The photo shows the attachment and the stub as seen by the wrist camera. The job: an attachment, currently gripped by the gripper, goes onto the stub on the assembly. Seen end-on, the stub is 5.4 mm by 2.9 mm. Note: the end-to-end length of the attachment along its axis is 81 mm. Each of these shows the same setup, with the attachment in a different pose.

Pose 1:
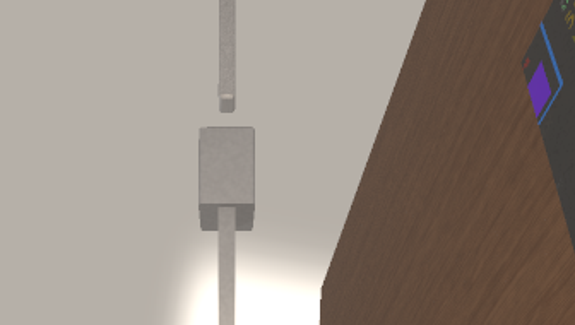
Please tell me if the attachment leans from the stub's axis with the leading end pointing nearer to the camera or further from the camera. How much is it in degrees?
0.0°

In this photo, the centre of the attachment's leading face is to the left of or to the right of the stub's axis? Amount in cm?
0.00 cm

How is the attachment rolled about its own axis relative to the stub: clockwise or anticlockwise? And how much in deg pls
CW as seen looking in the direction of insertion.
0.0°
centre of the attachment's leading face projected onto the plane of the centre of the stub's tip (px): (226,105)

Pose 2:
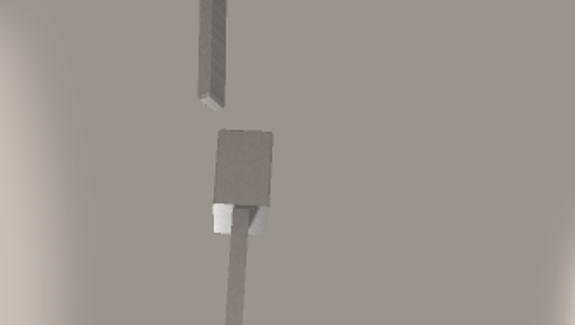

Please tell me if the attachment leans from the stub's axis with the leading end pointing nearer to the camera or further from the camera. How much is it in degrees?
1.4° further

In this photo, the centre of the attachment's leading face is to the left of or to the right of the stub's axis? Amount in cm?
0.60 cm right

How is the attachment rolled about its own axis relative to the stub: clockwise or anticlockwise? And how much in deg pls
32.5° clockwise
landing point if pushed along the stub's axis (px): (245,96)

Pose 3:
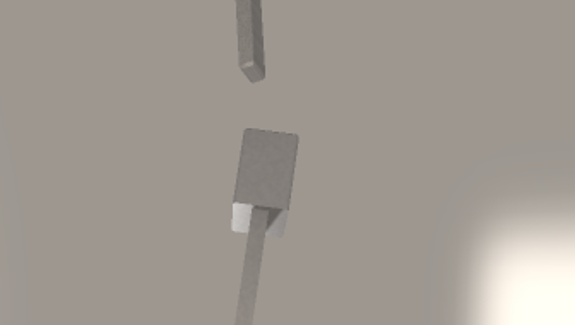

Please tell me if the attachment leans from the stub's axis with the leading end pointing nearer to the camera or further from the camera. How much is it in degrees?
1.5° further

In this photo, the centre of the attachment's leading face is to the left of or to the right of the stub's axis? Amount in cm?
0.22 cm right

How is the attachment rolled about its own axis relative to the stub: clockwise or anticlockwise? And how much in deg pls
26.0° clockwise
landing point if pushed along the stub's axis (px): (266,91)

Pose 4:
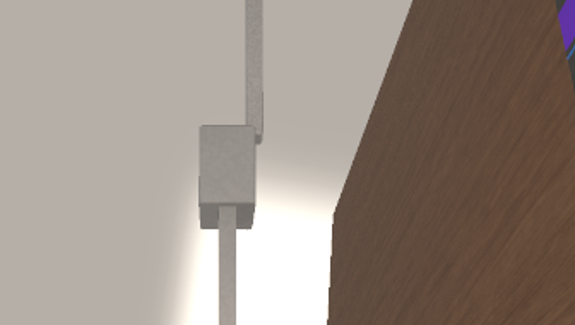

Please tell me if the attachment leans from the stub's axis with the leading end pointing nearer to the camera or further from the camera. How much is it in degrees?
5.3° further

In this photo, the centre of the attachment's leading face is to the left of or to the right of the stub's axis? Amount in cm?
0.48 cm left

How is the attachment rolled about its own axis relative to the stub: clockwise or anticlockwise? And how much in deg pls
1.7° clockwise
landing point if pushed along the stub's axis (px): (226,138)

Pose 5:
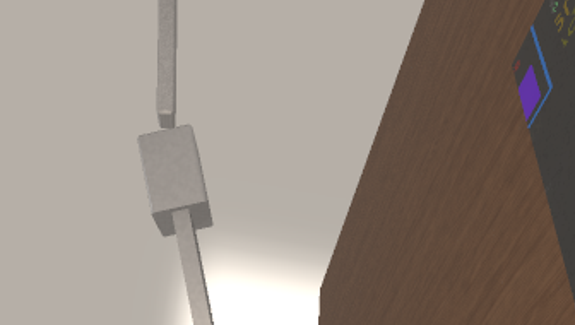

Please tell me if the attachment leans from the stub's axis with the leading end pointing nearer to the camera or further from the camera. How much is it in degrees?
0.7° nearer

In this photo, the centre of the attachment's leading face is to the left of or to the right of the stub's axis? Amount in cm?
0.06 cm right

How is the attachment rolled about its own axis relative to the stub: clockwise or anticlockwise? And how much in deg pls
4.3° anticlockwise
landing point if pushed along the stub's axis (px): (169,125)
